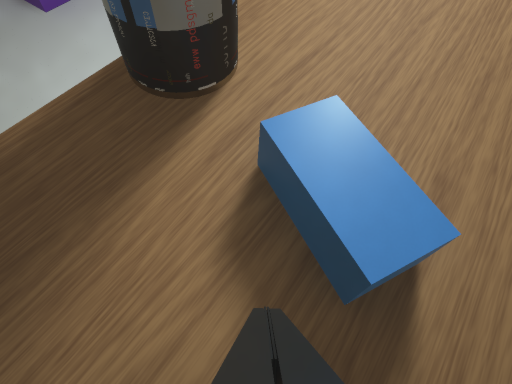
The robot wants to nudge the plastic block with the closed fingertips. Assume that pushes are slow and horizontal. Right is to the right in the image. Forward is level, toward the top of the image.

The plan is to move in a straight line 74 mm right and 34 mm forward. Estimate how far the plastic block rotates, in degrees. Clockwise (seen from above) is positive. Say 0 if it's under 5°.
-44

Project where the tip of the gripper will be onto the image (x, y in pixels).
(447, 230)

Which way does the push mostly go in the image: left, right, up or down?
right

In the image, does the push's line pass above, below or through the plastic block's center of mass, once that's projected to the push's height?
Below it

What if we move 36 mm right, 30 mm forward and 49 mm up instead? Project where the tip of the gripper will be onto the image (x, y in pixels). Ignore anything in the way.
(414, 162)

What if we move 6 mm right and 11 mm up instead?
(287, 311)
